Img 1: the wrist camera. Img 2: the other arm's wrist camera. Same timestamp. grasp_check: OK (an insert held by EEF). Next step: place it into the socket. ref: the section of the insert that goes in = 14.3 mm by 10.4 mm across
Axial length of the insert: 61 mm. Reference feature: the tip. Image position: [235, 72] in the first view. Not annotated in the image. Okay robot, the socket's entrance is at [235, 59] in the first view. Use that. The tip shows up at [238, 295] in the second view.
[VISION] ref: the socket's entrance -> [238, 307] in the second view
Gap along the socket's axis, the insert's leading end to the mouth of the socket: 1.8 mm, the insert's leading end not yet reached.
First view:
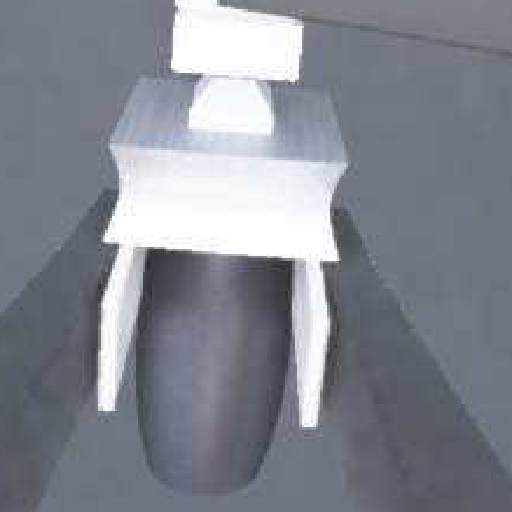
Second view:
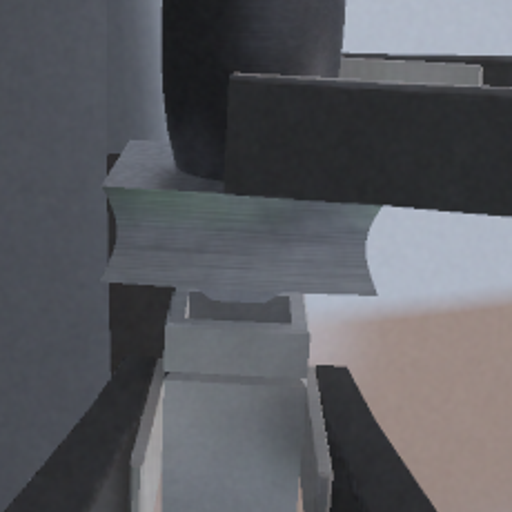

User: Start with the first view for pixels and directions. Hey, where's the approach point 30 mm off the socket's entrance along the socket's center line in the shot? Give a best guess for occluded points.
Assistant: [219, 267]

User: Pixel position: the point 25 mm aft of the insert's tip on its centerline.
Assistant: [221, 246]

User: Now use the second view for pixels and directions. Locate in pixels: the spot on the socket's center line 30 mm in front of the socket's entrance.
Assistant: [249, 97]

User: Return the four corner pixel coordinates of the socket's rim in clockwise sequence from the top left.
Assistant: [189, 291], [289, 296], [291, 323], [184, 318]

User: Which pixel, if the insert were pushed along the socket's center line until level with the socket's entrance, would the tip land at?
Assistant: [238, 307]

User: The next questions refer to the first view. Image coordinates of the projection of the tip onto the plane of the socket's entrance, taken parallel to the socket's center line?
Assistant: [236, 59]

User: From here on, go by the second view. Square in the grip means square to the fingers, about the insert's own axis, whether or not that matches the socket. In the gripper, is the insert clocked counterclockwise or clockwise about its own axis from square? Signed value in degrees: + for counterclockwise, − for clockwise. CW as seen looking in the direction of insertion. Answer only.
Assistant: 0

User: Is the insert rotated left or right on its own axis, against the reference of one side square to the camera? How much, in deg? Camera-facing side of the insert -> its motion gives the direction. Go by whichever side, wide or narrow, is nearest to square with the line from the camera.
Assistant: 0 deg
